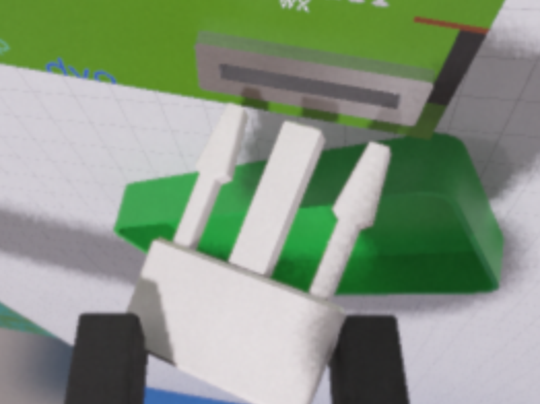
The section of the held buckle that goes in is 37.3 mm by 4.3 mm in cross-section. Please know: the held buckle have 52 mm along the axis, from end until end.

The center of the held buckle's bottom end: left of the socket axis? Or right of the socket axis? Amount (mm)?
Right, 0.9 mm

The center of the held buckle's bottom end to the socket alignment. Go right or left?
Left

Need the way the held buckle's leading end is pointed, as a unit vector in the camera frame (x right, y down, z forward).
[0.37, -0.93, -0.04]

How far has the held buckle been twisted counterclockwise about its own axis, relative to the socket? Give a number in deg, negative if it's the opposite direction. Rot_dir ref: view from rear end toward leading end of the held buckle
15

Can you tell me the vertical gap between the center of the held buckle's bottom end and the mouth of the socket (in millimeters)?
12.8 mm

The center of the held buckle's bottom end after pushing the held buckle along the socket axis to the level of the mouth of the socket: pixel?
(316, 72)

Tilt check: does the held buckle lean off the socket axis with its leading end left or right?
Right

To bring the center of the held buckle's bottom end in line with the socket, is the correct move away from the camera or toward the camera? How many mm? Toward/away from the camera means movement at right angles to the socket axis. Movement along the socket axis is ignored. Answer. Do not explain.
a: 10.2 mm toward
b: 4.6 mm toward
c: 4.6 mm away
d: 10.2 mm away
c

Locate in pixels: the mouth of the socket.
(309, 86)

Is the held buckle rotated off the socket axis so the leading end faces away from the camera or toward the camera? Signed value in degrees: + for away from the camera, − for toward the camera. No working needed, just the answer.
-16

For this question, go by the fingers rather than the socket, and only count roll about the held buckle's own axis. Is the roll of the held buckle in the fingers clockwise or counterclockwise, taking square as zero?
Counterclockwise

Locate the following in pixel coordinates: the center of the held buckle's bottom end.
(306, 128)

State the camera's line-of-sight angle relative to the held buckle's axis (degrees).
73°

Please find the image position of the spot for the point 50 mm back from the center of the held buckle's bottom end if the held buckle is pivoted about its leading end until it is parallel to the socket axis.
(256, 382)

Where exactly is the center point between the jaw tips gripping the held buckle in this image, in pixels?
(238, 334)
